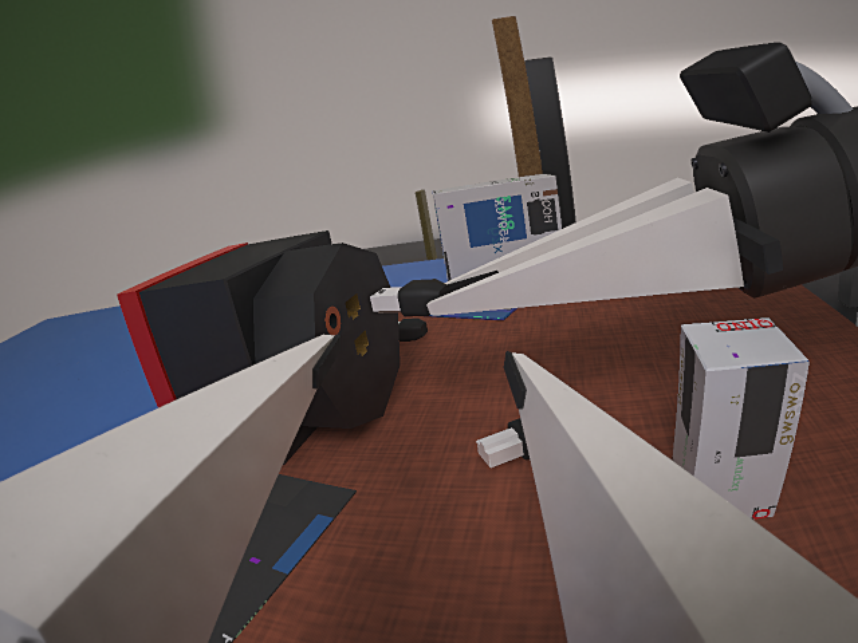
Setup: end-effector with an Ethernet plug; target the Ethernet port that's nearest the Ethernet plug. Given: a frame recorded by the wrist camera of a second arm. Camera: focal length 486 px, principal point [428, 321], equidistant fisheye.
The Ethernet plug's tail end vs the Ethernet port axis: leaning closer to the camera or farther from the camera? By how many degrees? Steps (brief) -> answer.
If it were straight, the Ethernet plug would be seen about 64° from end-on
It's seen about 57° from end-on
Its tail end leans 64 - 57 = 7° closer to the camera, so its tip points farther from the camera
Answer: 7 deg closer
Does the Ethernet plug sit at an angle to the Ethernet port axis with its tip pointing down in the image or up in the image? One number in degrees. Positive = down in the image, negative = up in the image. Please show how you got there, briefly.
Tip at [377, 299]
20 mm back along its center line: [418, 297]
If it were straight, that would be at [420, 296]
The difference has a component of 1.3 px down in the image
At about 2.38 px/mm, that's 1.3 / 2.38 = 0.5 mm
Its tail end leans asin(0.5 / 20) = 1° that way, so its tip points up in the image
Answer: -1
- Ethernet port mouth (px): [352, 305]
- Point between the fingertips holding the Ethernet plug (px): [434, 300]
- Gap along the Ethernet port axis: 12.3 mm
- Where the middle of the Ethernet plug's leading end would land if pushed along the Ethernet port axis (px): [353, 301]
